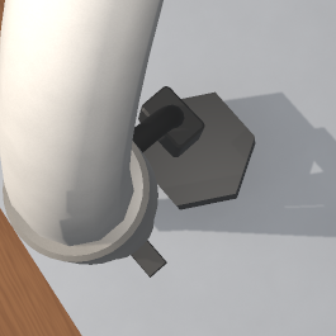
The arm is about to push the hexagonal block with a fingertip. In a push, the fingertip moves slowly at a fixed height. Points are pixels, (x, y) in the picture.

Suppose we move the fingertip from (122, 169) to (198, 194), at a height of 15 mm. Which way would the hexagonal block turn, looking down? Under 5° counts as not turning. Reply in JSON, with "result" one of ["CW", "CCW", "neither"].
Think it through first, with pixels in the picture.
In the picture, it goes mostly right.
The center of mass is at (197, 152).
The push's line passes below the center of mass.
Pushing right, below the center of mass, turns it counterclockwise.
Answer: {"result": "CCW"}
